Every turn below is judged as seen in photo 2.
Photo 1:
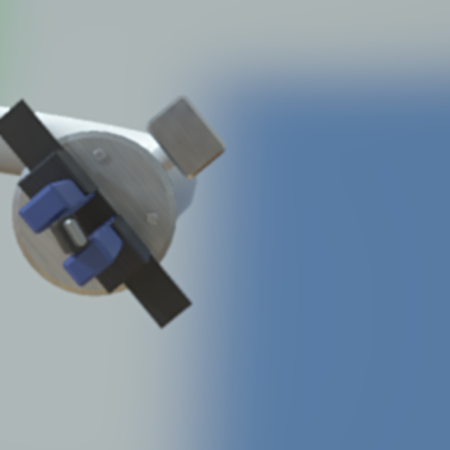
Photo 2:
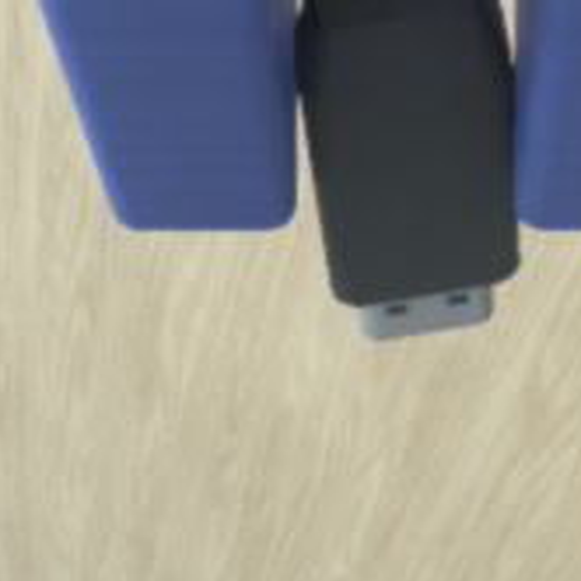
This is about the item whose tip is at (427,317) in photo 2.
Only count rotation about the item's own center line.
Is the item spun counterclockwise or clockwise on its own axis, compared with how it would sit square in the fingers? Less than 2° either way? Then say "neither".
Counterclockwise
